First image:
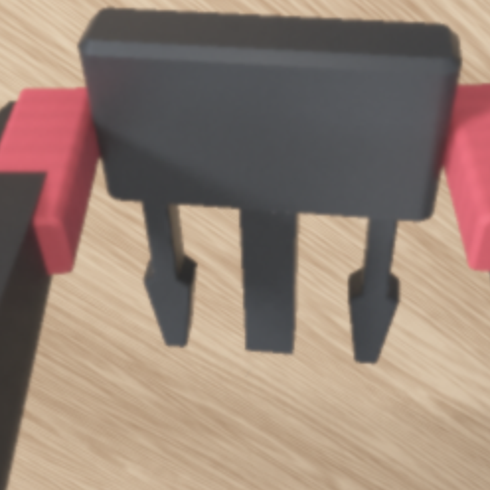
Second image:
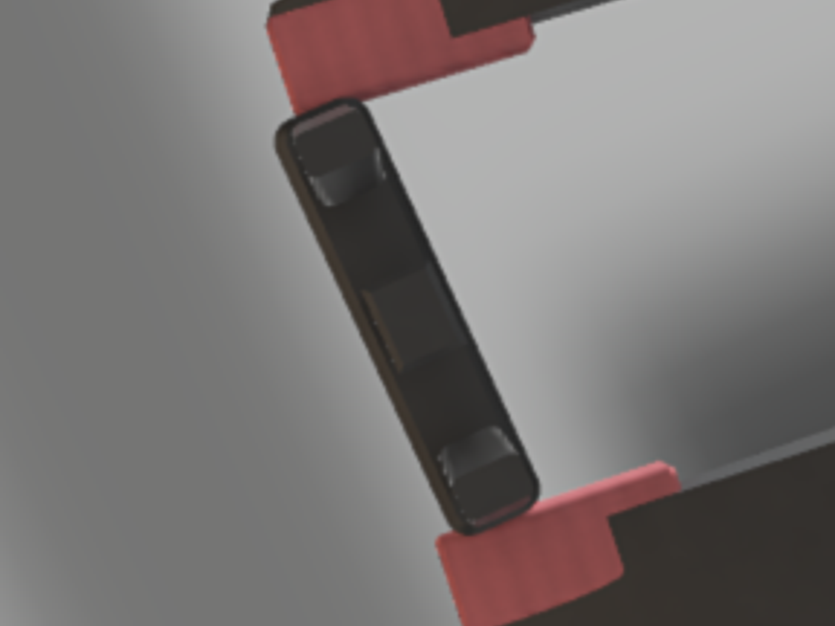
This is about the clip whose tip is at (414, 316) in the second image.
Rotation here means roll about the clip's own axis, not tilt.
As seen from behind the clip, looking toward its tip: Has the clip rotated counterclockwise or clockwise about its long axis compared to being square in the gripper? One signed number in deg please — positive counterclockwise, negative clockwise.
-7

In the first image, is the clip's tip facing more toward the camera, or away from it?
away
